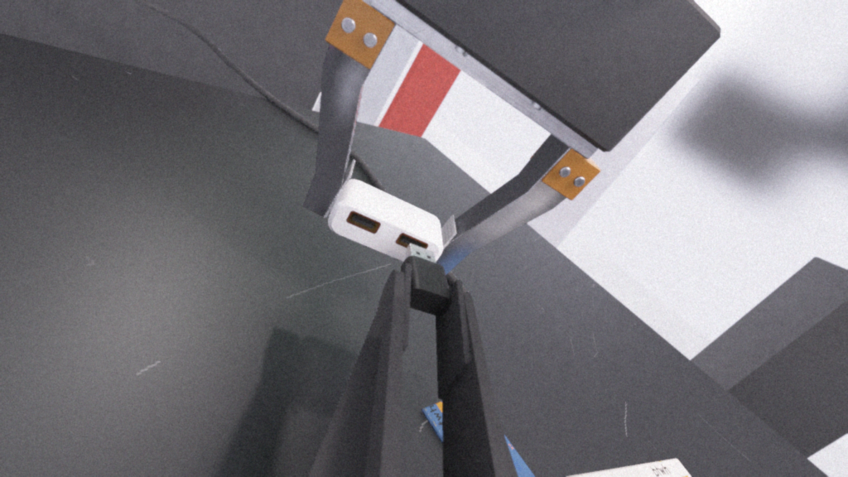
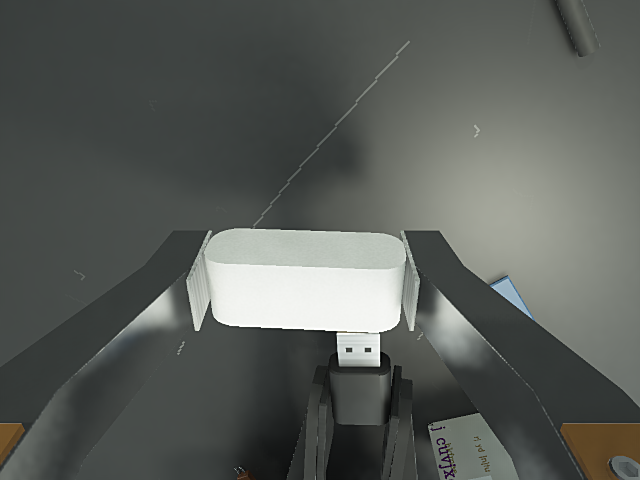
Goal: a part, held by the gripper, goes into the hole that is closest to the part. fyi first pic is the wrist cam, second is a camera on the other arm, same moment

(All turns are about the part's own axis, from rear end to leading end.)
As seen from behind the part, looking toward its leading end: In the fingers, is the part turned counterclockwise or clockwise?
clockwise
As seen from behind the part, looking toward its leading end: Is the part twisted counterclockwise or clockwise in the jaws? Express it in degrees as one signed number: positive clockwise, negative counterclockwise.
6
